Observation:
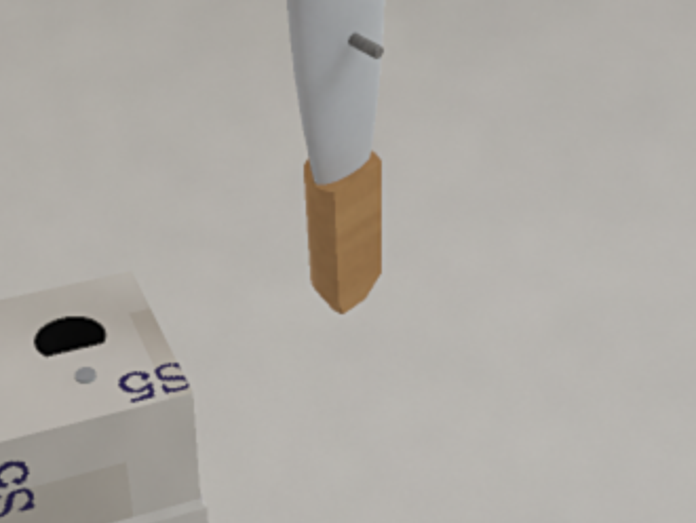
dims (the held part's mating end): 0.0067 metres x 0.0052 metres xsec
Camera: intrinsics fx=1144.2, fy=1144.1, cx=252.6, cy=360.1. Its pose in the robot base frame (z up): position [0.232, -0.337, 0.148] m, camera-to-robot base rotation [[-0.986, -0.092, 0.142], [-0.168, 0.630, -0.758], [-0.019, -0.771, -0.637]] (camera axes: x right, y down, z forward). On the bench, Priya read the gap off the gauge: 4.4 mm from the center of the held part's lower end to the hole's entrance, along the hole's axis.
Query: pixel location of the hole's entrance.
(70, 337)
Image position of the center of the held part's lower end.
(347, 301)
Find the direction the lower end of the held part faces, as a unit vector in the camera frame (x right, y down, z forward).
[0.08, 0.68, 0.73]
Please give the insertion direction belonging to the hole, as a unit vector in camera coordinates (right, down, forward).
[0.02, 0.77, 0.64]
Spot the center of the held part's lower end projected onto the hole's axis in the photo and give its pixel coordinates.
(64, 301)
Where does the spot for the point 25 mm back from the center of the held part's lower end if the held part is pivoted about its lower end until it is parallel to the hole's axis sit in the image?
(357, 51)
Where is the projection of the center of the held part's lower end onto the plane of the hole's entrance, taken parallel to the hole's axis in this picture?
(345, 338)
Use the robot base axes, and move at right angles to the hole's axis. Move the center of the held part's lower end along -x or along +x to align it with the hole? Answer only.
+x
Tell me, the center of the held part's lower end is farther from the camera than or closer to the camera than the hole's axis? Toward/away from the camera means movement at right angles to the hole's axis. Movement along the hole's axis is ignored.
closer
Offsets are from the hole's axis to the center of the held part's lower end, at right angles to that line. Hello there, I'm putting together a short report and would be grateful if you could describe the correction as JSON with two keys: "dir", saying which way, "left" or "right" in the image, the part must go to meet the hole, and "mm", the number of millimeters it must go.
{"dir": "left", "mm": 27}
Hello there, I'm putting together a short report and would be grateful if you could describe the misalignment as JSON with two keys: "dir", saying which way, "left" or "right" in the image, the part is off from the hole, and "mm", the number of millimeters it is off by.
{"dir": "right", "mm": 27}
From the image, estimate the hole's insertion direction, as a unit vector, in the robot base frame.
[0.00, 0.00, -1.00]
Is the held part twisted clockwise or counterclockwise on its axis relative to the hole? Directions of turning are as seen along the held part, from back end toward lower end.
counterclockwise
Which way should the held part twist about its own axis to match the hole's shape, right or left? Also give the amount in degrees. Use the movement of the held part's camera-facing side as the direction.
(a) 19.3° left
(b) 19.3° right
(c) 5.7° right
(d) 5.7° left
a
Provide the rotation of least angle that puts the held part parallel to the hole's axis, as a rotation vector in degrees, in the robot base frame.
[8, -2, 0]
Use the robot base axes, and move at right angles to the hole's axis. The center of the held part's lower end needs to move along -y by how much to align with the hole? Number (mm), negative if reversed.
-4
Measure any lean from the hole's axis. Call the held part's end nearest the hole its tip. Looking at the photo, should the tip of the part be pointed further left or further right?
It should be pointed further left.
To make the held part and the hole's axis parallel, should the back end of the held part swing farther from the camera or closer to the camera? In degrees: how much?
farther, 7.3°
